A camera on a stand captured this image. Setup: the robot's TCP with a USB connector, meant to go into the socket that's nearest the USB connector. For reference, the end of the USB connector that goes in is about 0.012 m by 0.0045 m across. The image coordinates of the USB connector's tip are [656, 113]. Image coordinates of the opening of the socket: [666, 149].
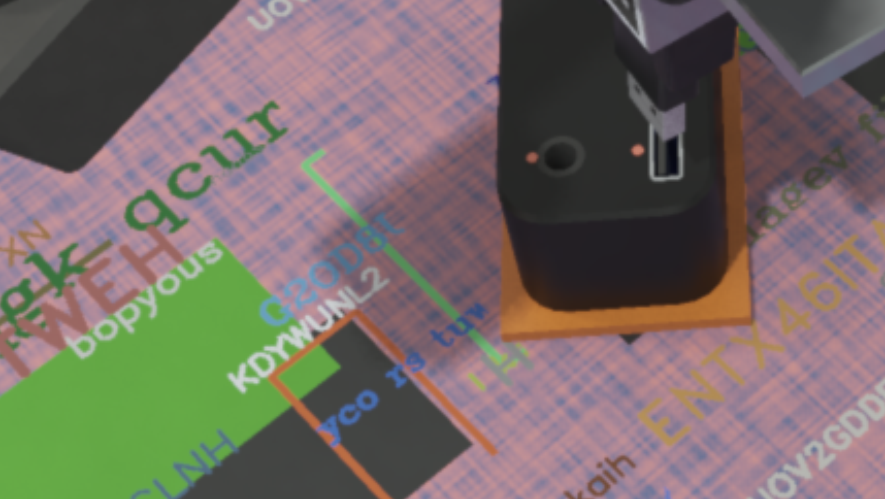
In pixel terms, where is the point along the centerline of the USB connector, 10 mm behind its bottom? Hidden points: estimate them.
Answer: [656, 80]
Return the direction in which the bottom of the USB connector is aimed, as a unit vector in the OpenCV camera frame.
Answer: [-0.04, 0.58, 0.81]
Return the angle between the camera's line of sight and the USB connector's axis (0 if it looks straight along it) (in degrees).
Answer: 34.8°
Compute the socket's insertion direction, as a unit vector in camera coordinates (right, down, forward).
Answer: [0.05, 0.58, 0.81]
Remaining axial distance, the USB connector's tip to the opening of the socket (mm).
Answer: 18.5 mm
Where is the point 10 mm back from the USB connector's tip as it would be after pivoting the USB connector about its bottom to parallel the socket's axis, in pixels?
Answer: [651, 80]
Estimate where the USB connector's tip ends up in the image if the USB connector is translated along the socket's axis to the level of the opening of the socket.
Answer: [666, 170]
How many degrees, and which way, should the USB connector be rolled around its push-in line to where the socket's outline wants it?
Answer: 30.6° clockwise.
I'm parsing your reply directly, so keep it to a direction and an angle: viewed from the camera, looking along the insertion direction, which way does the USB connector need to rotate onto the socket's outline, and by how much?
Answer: clockwise 30.6°
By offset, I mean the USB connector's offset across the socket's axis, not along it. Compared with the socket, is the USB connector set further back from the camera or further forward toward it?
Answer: Further forward
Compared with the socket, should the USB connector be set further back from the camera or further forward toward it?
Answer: Further back
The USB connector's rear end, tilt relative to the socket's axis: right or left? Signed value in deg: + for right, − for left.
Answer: 5.0
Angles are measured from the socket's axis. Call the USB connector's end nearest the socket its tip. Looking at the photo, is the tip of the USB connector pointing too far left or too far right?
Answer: It's pointing too far left.
